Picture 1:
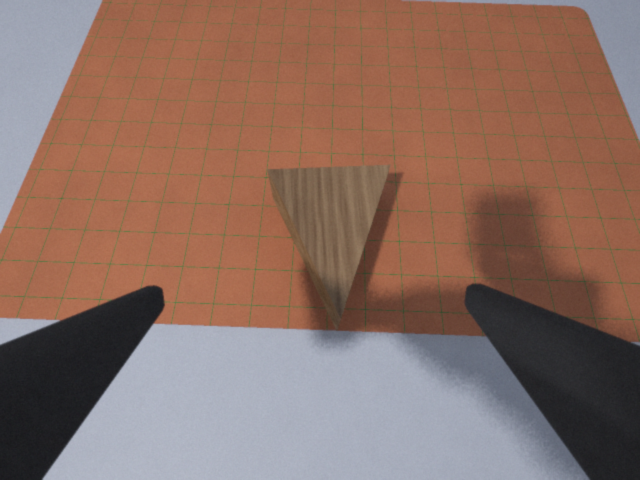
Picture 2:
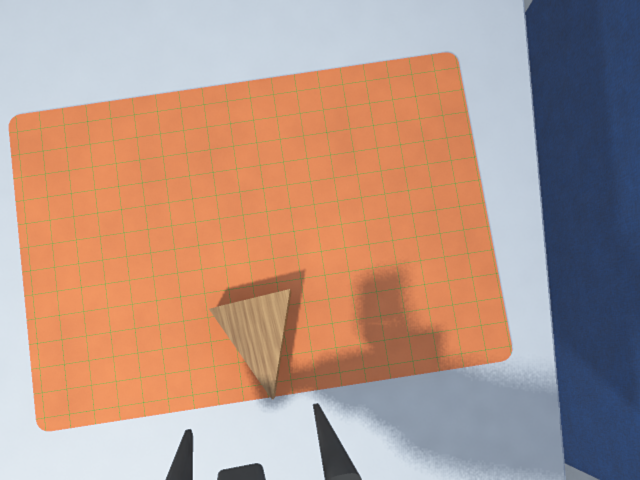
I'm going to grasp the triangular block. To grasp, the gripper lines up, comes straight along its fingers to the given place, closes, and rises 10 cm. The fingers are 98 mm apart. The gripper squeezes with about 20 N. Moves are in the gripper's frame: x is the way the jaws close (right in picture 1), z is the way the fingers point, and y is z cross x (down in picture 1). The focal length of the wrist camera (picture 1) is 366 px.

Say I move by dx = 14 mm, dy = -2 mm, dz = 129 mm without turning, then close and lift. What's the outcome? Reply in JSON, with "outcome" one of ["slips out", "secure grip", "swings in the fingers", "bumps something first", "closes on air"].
{"outcome": "secure grip"}

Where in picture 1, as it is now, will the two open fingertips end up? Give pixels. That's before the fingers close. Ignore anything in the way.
(261, 213) and (408, 212)
